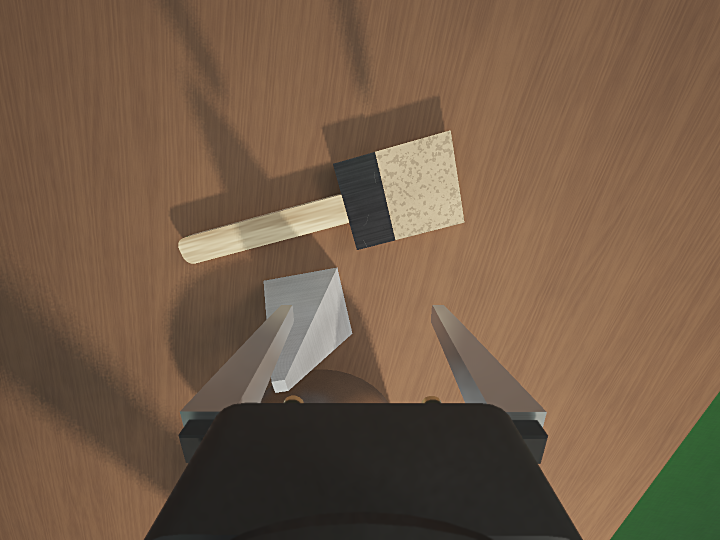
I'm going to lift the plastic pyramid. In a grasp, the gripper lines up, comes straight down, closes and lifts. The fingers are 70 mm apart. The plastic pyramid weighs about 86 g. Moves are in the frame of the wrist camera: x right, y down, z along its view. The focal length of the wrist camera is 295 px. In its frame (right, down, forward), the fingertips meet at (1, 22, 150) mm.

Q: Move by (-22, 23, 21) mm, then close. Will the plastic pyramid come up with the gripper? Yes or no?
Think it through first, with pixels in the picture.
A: Open fingertips: (263, 347) and (384, 347)
Their height above the table: 54 mm
Way in: clear.
The fingers overlap it by 30 mm from their tips.
Width at the pads: 25 mm
Once gripped, the pads press on it about 15° from head-on.
Weight: about 86 g
Center of mass: (303, 323), 1 mm horizontally from the middle of where it's gripped
The pads can hold that.
Answer: Yes
